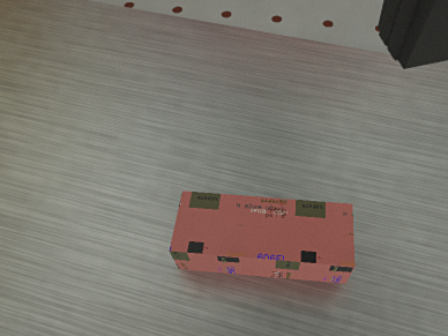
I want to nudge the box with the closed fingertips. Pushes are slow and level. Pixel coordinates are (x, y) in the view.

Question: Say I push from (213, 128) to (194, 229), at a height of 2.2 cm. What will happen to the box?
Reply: It slides, and turns counterclockwise by about 30° (seen from above).
